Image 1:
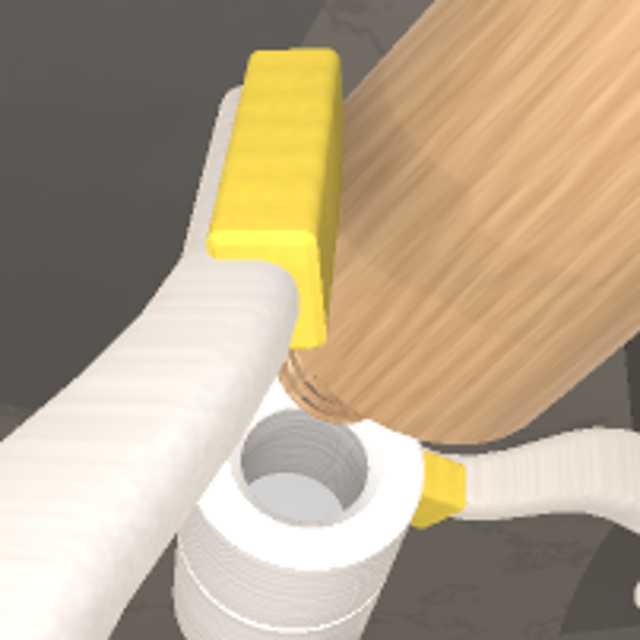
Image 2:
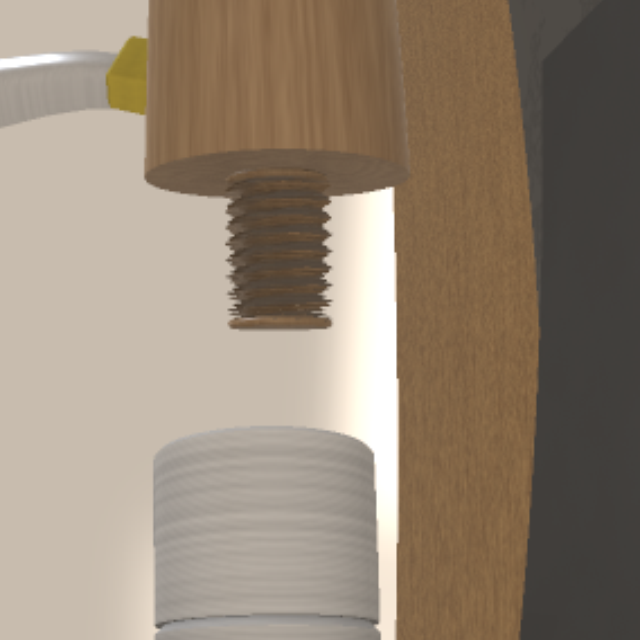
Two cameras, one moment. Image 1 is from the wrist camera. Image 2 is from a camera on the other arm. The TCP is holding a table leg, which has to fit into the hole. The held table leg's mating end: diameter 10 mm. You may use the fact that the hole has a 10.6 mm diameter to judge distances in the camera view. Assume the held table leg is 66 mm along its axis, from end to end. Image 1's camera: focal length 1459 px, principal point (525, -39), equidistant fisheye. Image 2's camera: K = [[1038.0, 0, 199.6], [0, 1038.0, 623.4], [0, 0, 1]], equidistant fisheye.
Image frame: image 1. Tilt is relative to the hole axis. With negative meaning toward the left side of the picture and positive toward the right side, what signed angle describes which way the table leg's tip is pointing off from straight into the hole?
-19°
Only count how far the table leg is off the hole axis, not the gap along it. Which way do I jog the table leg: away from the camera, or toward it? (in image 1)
toward
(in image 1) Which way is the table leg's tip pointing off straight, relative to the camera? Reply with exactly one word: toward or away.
toward
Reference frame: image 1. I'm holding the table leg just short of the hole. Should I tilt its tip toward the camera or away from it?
Away from the camera.
